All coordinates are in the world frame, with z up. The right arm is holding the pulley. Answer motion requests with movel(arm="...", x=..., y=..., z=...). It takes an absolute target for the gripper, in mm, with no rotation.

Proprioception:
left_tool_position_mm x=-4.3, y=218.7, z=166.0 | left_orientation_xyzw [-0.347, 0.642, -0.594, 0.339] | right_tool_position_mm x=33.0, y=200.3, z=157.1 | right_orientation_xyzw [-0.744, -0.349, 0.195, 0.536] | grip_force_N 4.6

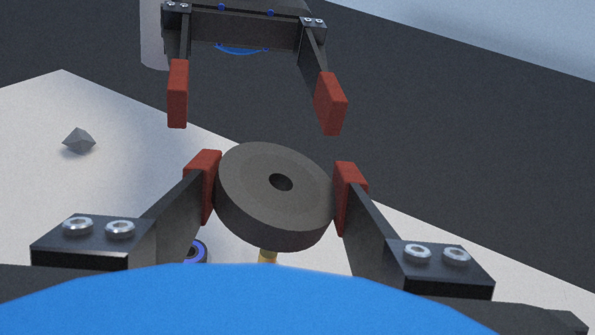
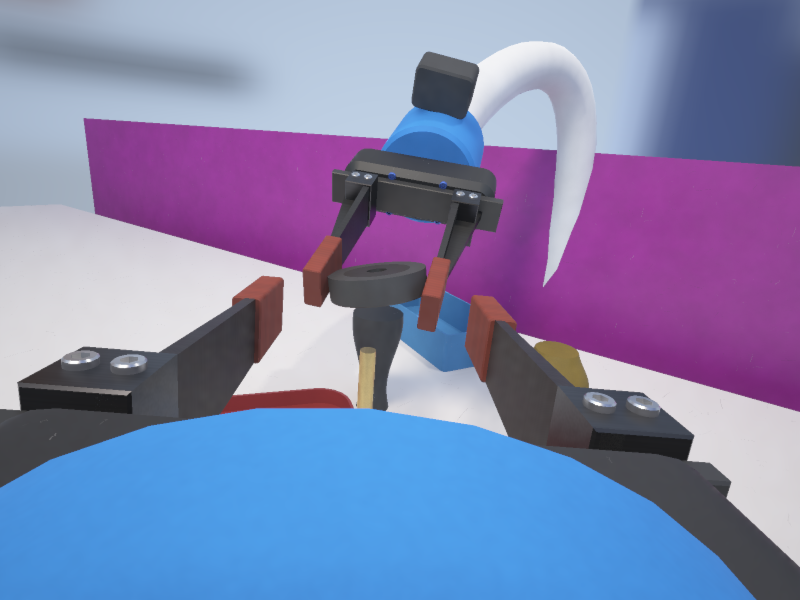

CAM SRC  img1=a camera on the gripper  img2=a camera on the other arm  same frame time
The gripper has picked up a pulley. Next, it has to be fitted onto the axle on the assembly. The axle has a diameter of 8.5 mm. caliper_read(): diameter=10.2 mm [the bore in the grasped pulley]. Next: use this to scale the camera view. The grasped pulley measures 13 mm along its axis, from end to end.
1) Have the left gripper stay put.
movel(arm="left", x=-4.3, y=218.7, z=166.0)
